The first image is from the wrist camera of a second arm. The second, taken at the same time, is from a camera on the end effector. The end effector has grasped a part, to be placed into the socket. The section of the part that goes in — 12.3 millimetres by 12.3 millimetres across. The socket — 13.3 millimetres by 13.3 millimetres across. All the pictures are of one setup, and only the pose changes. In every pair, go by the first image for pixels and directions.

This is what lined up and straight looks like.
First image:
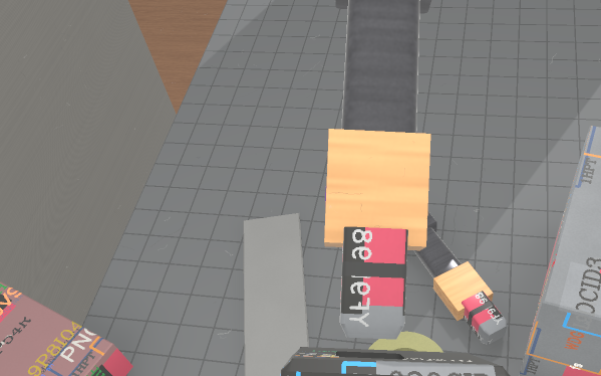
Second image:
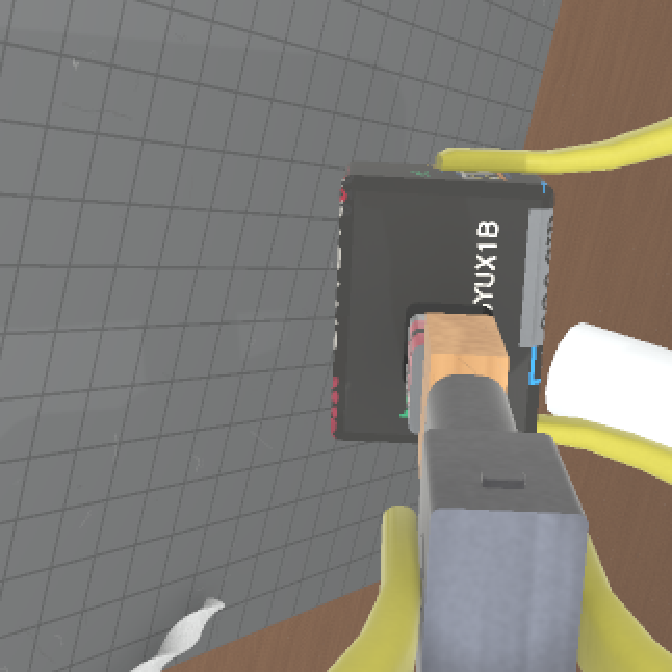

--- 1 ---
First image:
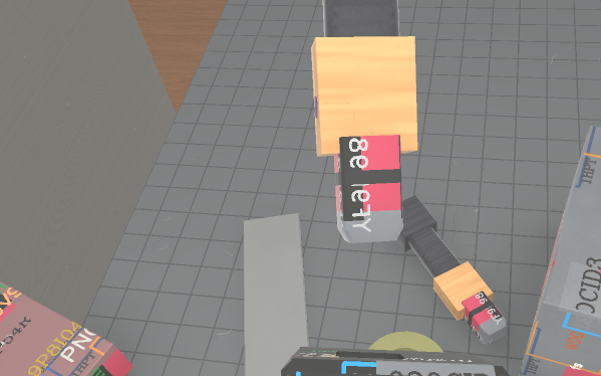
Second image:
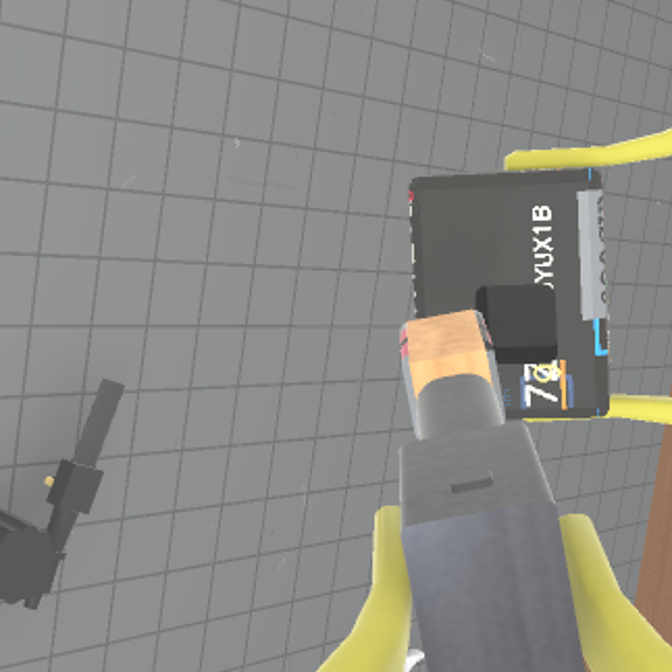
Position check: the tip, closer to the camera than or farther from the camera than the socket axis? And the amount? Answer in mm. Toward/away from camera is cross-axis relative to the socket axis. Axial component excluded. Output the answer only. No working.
farther, 8 mm
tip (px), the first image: (369, 240)
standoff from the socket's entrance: 24 mm

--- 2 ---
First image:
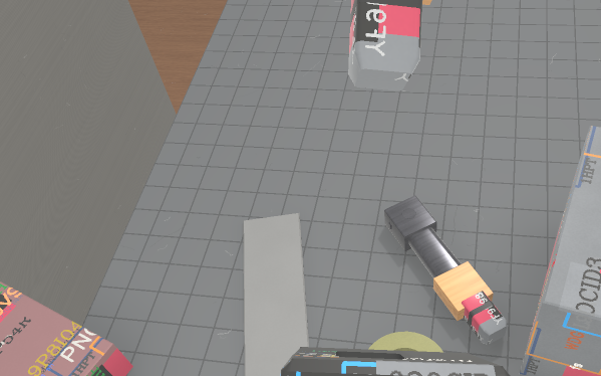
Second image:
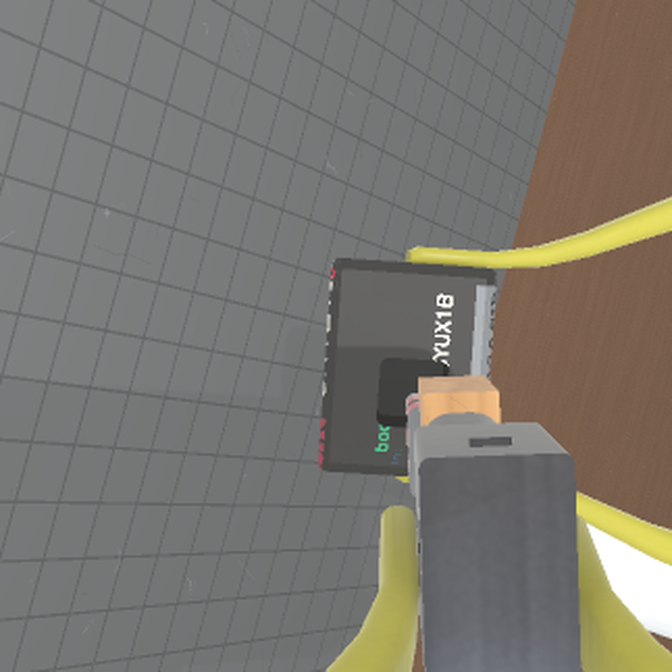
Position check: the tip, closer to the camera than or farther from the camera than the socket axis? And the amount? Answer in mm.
closer, 3 mm
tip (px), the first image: (382, 80)
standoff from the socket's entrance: 53 mm

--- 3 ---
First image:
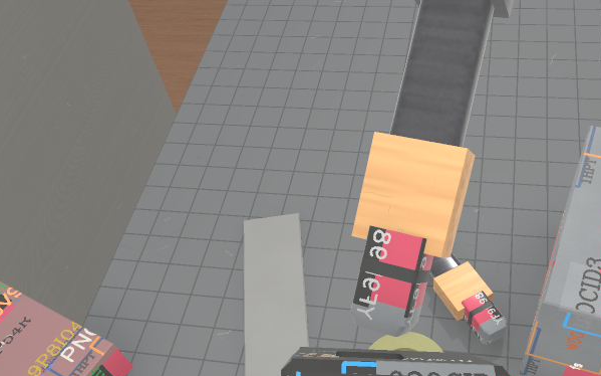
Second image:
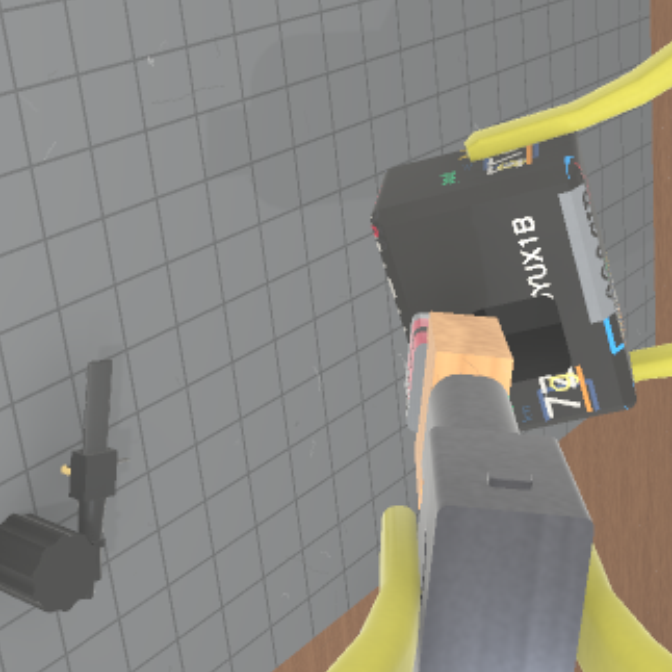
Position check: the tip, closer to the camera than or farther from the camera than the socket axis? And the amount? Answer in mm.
farther, 10 mm
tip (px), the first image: (382, 328)
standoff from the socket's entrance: 5 mm

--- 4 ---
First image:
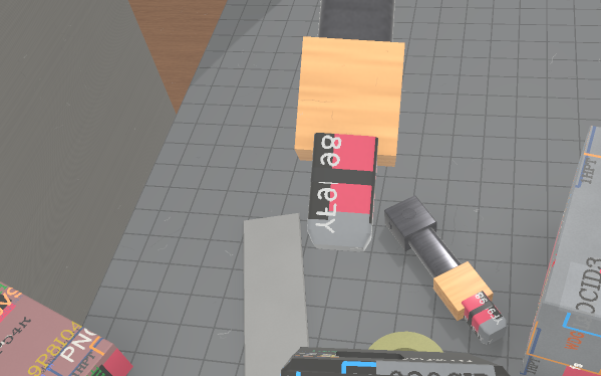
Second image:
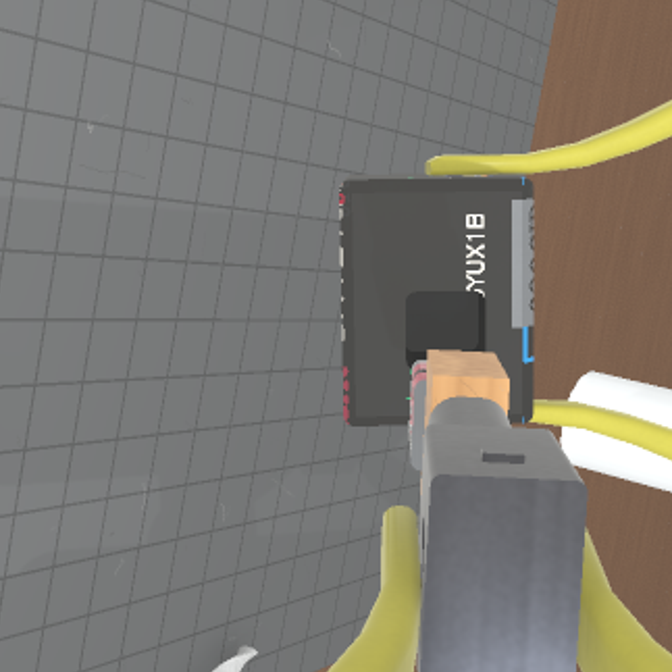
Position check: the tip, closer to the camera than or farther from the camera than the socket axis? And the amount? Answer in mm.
0 mm
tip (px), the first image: (339, 248)
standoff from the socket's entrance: 21 mm

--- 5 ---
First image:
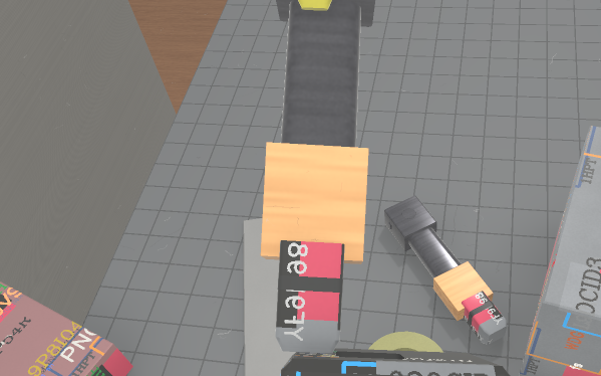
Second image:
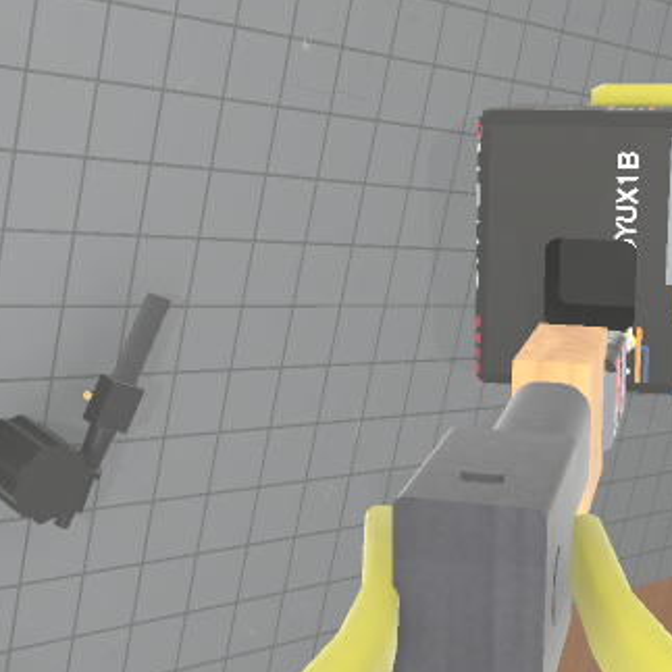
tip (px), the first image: (308, 350)
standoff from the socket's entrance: 0 mm
